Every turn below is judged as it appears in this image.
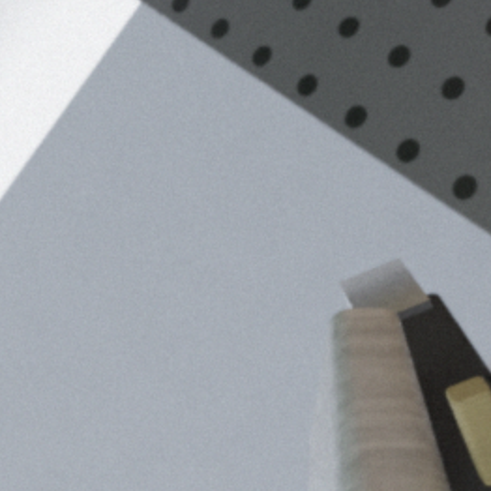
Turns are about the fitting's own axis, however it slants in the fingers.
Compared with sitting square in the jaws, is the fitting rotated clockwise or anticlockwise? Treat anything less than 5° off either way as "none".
anticlockwise
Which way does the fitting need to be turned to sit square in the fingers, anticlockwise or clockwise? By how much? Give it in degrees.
23° clockwise
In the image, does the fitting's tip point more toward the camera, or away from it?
away
